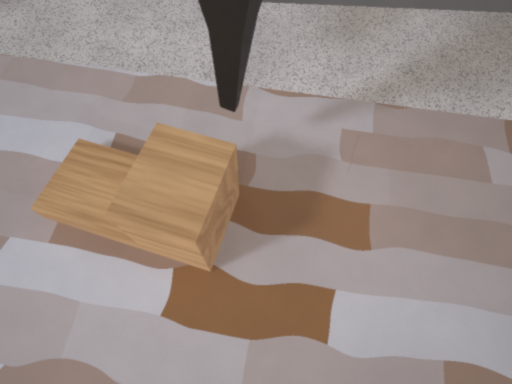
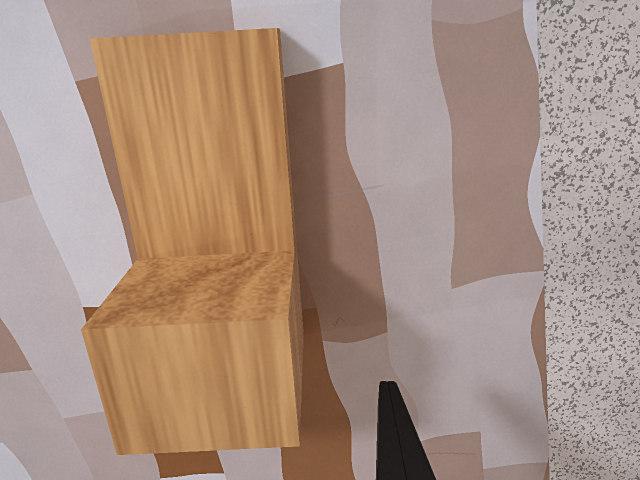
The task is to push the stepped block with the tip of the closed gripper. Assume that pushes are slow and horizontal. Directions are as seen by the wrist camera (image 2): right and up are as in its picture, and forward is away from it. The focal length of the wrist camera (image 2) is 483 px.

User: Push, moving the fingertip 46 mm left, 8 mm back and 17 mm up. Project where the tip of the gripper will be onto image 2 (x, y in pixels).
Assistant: [235, 341]

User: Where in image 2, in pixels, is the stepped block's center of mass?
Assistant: [213, 281]

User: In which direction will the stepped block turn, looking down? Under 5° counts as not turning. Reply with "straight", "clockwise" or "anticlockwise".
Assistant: straight
